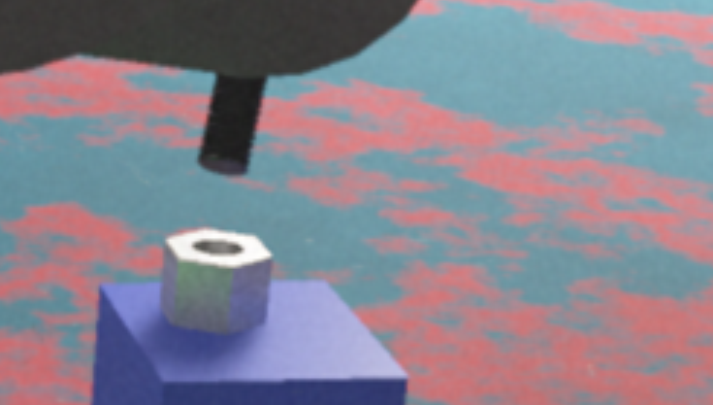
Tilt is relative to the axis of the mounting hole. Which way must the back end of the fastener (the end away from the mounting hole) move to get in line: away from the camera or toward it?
Toward it
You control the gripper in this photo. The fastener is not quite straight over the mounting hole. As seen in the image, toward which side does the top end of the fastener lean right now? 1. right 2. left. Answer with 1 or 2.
1
